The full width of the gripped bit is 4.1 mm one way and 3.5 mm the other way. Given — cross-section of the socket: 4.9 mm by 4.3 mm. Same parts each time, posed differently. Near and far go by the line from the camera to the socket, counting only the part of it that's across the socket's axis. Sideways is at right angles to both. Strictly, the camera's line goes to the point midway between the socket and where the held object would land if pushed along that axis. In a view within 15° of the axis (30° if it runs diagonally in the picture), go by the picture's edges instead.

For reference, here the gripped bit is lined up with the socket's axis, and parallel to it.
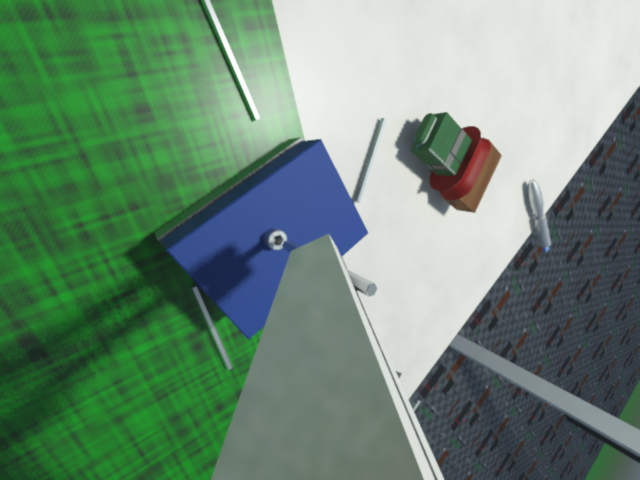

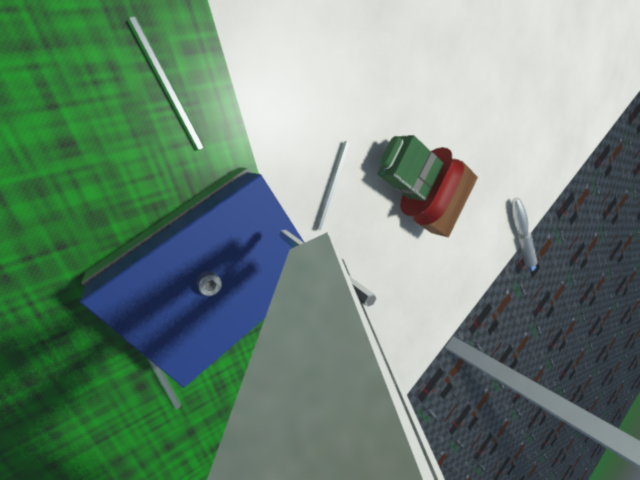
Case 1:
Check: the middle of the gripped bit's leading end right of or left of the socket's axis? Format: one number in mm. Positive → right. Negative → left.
28.4
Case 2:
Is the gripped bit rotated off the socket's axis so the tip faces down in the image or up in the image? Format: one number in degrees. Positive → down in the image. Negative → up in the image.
-7.7
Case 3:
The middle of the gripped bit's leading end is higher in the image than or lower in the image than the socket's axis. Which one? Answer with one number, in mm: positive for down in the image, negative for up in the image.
-19.9
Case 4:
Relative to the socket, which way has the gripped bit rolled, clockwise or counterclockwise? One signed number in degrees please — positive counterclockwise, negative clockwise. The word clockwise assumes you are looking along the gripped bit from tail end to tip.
1.3
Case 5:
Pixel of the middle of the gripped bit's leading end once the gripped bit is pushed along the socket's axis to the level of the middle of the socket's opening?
(275, 229)

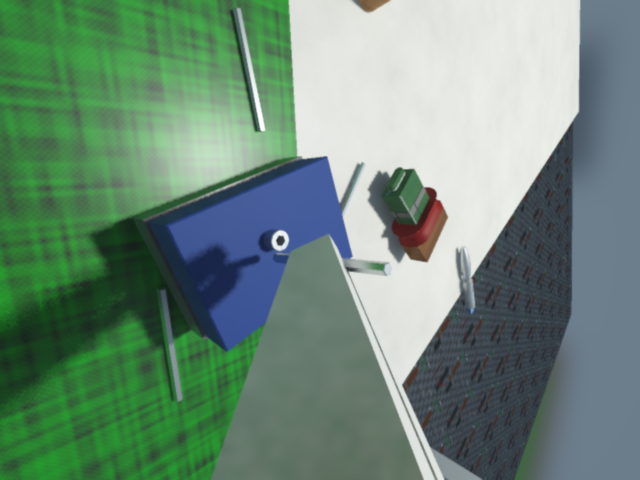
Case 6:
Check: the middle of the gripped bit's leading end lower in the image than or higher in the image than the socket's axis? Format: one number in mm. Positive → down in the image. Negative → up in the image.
7.2
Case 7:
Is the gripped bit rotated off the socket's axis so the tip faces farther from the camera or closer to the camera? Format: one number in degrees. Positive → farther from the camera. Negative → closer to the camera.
3.3
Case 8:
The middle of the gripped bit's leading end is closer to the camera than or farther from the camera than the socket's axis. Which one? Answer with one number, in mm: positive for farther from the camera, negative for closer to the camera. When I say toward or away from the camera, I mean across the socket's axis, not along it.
-2.3
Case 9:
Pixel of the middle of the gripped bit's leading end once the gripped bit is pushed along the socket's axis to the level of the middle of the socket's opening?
(272, 256)

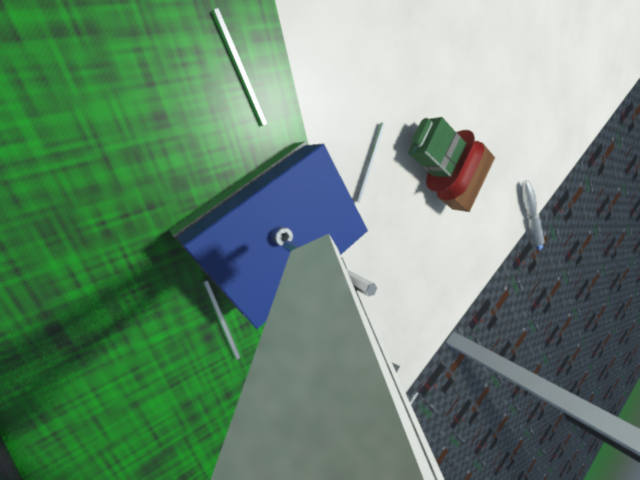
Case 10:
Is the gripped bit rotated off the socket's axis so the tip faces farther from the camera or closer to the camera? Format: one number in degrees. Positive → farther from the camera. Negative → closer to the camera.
0.0
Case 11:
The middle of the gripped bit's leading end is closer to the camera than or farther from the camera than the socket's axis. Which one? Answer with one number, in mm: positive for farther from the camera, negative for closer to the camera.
-6.9
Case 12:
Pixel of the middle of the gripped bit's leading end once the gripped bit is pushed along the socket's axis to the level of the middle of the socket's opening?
(270, 236)
